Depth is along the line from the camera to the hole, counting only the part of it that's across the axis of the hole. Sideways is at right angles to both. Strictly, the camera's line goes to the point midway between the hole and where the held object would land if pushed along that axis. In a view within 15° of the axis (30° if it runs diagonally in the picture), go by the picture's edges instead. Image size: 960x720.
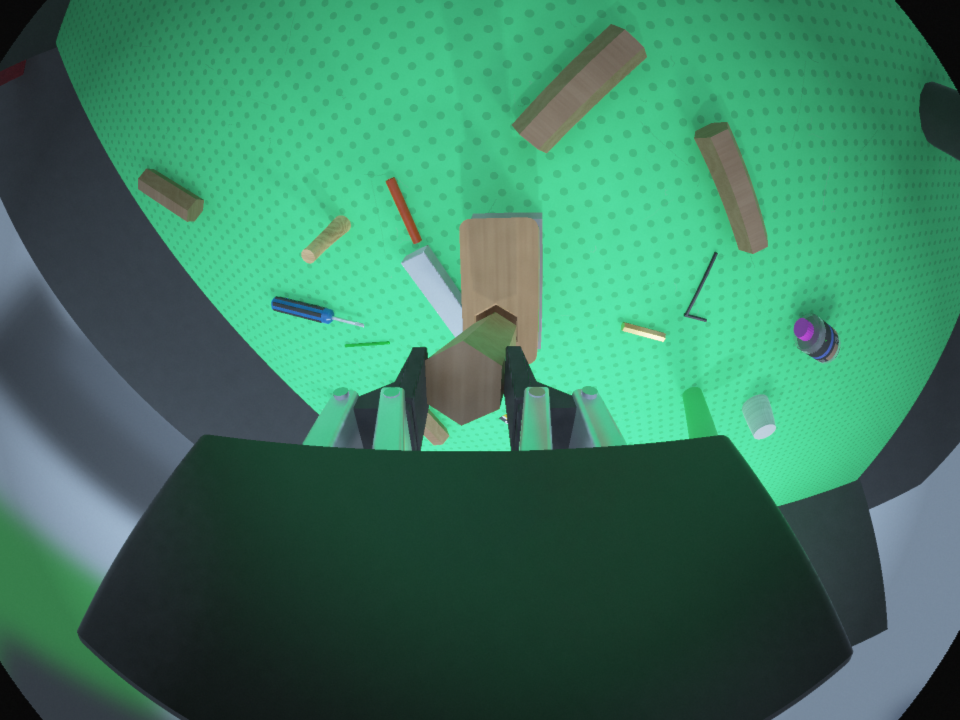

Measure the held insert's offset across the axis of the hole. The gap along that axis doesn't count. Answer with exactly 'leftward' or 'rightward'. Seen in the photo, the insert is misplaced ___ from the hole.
rightward

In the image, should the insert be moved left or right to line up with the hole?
Left

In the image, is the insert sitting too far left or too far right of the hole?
Right

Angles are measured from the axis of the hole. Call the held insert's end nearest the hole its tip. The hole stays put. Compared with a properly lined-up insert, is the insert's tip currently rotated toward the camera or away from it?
The tip is rotated 6° away from the camera.

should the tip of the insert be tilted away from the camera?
no
